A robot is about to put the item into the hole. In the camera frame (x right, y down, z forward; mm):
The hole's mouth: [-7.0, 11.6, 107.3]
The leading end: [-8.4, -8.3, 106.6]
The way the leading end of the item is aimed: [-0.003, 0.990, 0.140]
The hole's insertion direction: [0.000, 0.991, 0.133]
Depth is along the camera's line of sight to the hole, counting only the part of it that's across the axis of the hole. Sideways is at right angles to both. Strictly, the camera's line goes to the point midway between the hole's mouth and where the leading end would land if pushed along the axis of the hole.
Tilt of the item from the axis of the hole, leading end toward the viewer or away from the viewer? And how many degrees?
0°

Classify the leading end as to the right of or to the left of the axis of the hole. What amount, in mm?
Left, 1.3 mm

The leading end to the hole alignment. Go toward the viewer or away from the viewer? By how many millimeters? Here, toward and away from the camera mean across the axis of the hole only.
Toward, 2.1 mm
